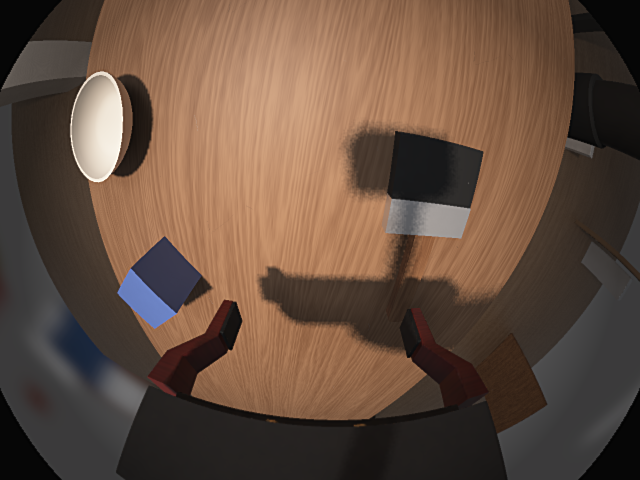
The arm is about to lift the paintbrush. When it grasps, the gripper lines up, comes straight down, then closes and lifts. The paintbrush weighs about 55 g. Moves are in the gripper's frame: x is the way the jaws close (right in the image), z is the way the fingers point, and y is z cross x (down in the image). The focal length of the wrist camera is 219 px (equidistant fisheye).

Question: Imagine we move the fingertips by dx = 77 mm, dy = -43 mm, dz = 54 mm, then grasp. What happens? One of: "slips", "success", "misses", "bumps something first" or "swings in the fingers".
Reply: success

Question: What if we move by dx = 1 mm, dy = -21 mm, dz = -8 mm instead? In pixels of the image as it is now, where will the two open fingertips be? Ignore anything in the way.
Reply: [230, 296] and [417, 304]

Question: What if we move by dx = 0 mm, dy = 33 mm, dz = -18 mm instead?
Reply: [243, 358] and [394, 364]

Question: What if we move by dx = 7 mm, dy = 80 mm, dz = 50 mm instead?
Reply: [276, 326] and [378, 330]

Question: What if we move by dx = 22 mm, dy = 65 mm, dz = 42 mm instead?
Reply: [288, 325] and [396, 327]
